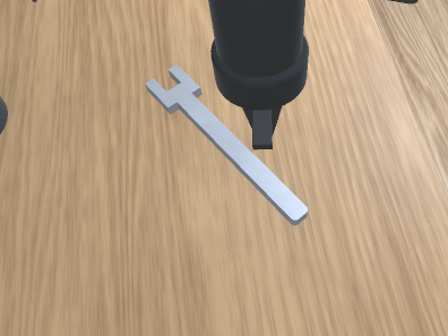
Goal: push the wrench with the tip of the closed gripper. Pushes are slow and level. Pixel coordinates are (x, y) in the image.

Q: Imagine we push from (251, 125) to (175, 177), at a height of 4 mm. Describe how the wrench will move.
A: It slides, and turns clockwise by about 40° (seen from above).
